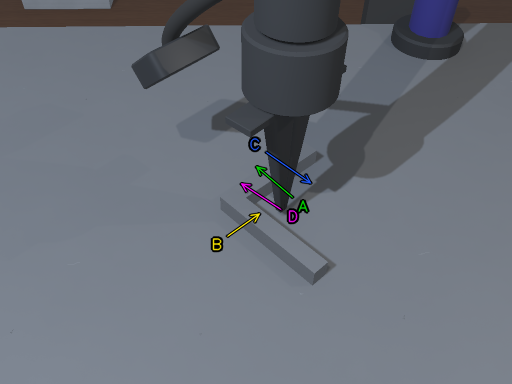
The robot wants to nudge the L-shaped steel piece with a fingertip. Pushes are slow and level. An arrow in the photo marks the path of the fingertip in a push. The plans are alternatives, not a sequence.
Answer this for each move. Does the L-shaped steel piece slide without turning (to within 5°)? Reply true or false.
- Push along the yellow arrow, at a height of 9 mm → true
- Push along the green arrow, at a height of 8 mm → false
